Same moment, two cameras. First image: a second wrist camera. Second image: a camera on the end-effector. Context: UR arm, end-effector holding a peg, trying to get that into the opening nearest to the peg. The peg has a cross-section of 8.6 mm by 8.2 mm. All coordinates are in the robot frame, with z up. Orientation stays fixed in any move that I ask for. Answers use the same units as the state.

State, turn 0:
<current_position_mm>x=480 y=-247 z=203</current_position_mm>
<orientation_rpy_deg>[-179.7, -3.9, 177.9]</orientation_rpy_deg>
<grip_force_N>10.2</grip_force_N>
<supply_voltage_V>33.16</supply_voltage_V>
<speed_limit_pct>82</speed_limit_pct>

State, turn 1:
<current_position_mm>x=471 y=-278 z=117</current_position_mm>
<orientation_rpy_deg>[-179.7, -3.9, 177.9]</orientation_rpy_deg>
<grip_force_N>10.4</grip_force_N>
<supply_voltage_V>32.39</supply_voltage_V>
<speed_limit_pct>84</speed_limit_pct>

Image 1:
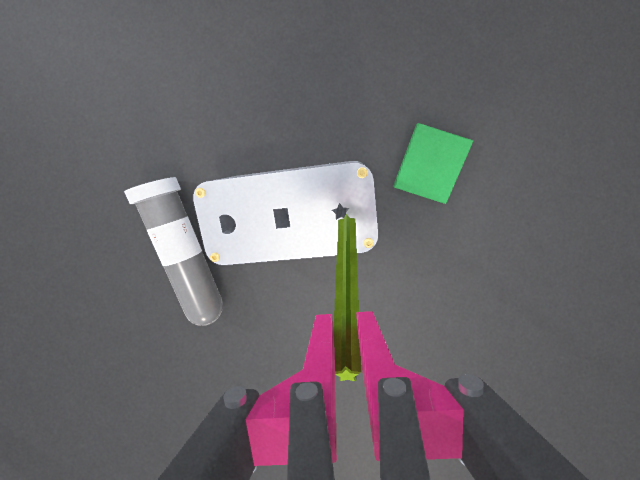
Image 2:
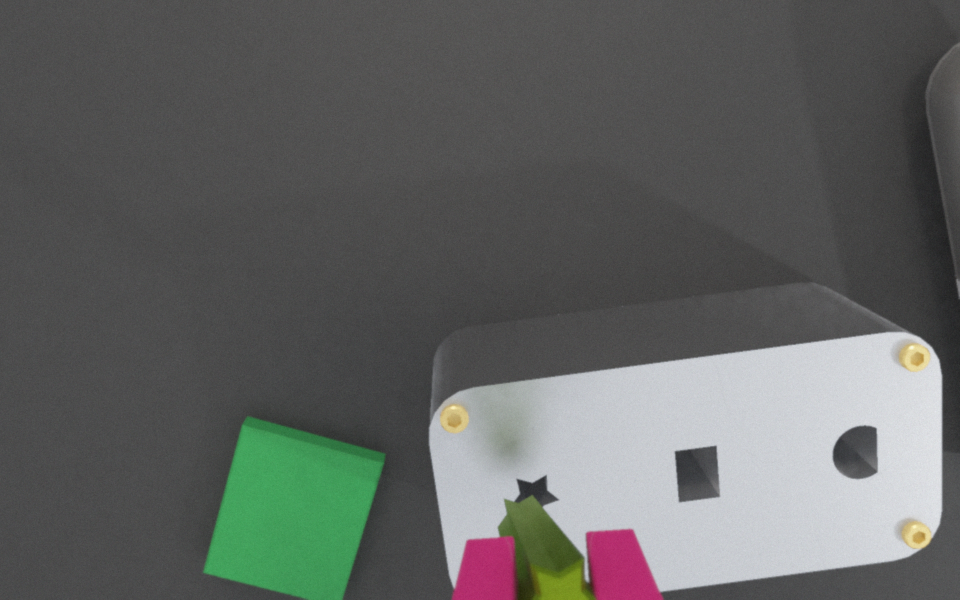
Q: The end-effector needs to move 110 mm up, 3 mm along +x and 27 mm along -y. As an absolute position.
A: x=474 y=-305 z=227

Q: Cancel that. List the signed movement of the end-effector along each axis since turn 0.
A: x=-9 y=-31 z=-86

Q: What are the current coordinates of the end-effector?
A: x=471 y=-278 z=117

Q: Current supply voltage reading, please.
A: 32.39 V
